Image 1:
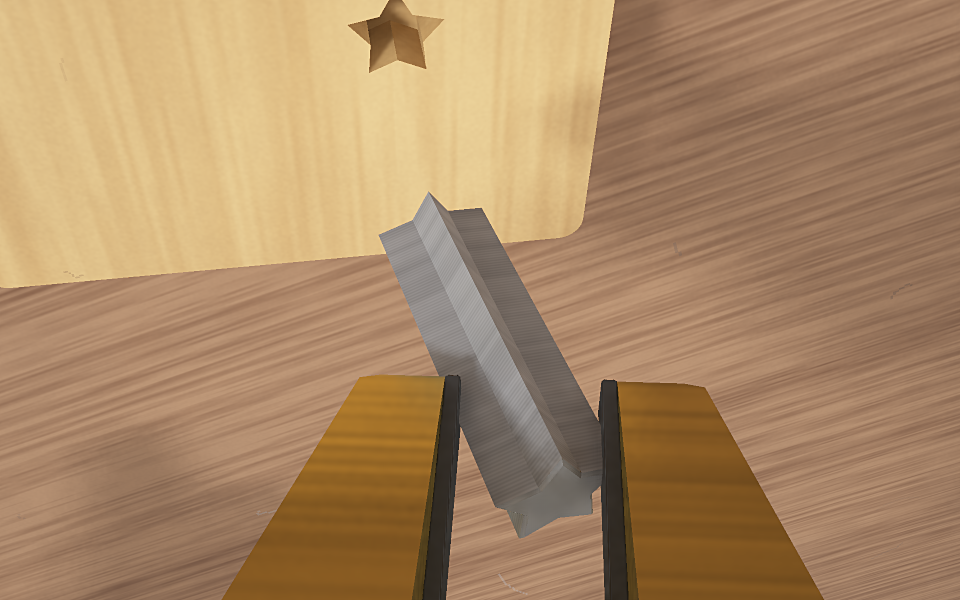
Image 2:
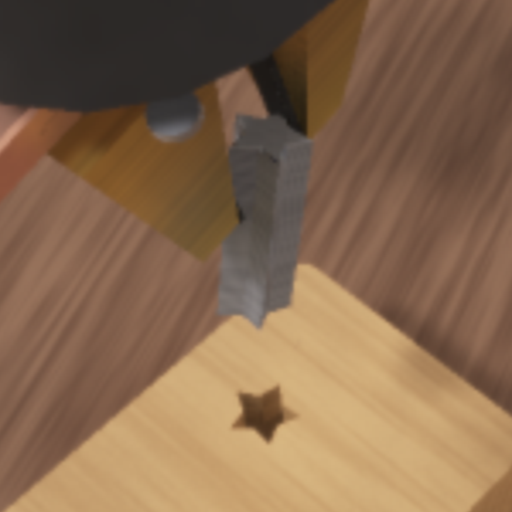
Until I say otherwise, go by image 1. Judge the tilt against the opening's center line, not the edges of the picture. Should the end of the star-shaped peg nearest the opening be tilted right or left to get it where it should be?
right
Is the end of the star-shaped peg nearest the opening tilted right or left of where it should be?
left
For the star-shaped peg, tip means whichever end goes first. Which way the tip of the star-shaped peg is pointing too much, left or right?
It points too much to the left.
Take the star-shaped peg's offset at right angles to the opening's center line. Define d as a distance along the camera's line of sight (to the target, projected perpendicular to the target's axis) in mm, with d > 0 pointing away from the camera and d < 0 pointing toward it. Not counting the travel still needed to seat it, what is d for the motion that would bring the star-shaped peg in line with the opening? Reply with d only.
-1.1
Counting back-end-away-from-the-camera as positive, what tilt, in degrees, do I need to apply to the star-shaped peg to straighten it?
-1.8 degrees
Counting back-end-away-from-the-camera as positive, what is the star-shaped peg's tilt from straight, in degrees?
1.8 degrees
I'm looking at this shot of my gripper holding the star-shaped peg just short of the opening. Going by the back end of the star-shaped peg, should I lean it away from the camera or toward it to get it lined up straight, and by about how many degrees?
Toward the camera, 1.8°
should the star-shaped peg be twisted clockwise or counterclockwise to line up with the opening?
clockwise
